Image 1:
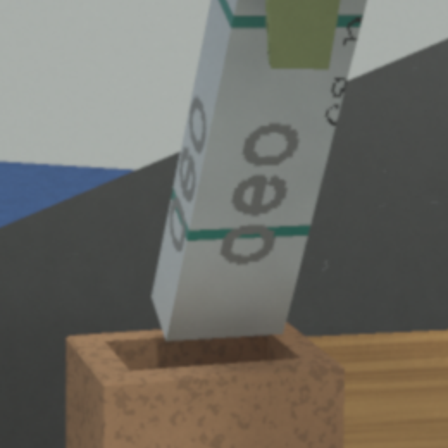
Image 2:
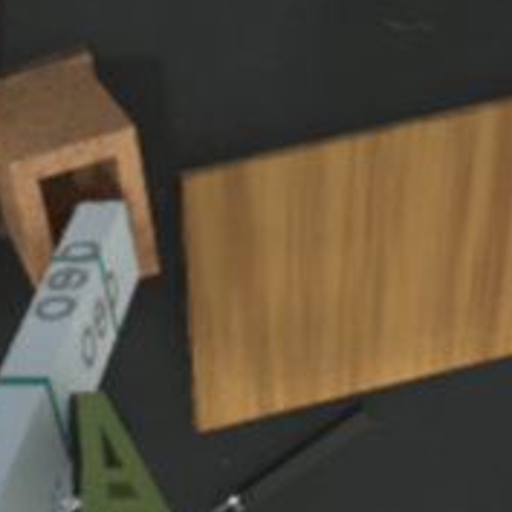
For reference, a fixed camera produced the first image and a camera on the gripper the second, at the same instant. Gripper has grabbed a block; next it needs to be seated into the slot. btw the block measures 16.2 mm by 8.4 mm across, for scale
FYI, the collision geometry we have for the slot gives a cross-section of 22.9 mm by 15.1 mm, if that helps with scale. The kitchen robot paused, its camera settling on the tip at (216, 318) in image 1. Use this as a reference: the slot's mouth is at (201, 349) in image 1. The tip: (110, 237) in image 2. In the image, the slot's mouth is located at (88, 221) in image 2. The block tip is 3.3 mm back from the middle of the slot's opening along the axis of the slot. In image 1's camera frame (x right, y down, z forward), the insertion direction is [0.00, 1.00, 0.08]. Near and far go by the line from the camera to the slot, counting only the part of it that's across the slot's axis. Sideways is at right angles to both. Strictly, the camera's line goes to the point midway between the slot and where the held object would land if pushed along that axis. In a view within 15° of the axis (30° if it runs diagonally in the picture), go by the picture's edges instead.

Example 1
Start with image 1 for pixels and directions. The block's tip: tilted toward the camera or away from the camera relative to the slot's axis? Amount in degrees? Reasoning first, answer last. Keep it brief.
If it were straight, the block would be seen about 76° from end-on
It's seen about 48° from end-on
Its rear end leans 76 - 48 = 28° toward the camera, so its tip points away from the camera
Answer: away, 28 deg

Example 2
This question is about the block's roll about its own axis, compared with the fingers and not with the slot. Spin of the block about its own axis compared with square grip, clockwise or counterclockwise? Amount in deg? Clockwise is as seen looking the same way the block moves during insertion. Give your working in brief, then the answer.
Across its tip, its midline runs from (162, 321) to (269, 315)
Square in the fingers, that would run from (161, 311) to (271, 325)
So it's rolled about 15° counterclockwise
Answer: counterclockwise, 15 deg

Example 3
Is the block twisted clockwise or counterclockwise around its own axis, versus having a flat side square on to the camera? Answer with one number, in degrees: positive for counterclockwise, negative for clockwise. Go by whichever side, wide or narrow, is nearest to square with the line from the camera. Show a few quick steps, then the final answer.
Across its tip, its midline runs from (162, 321) to (269, 315)
Square to the camera, that would run from (161, 305) to (270, 331)
So it's rolled about 23° counterclockwise
Answer: 23

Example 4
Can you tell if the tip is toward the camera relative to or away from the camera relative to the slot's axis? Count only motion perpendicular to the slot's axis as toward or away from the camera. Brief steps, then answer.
Image 1: tip at (216, 318), slot at (201, 349)
Image 2: tip at (110, 237), slot at (88, 221)
Let g be the gap along the axis, d the offset away from image 1's camera, and s the offset to the right in image 1
s ≈ 2.0 mm
In image 1 it looks 4.1 mm out along the axis: 0.97 g + 0.26 d = 4.1
In image 2 it looks 2.0 mm across the axis (right is positive): 0.84 d - 0.54 s = 2.0
Solving: g = 3.2 mm, d = 3.7 mm
Answer: away

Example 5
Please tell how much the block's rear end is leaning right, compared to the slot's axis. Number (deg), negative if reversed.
9

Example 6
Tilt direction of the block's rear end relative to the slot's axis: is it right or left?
right

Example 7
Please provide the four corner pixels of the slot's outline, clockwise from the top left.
(104, 341), (266, 330), (301, 358), (130, 371)

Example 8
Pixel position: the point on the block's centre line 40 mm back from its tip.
(270, 79)

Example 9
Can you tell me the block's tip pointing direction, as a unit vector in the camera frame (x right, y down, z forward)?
[-0.16, 0.82, 0.54]

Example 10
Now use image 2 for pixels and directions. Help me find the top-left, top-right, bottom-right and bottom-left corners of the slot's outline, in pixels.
(37, 179), (116, 155), (135, 260), (61, 283)

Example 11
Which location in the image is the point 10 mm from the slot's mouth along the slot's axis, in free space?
(102, 245)

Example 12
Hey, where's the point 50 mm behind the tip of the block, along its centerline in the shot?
(36, 413)

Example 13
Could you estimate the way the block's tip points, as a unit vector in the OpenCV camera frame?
[0.29, -0.65, 0.70]

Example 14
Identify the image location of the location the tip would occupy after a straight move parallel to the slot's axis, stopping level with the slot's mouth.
(105, 230)

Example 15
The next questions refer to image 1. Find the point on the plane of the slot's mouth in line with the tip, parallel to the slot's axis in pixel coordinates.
(216, 342)
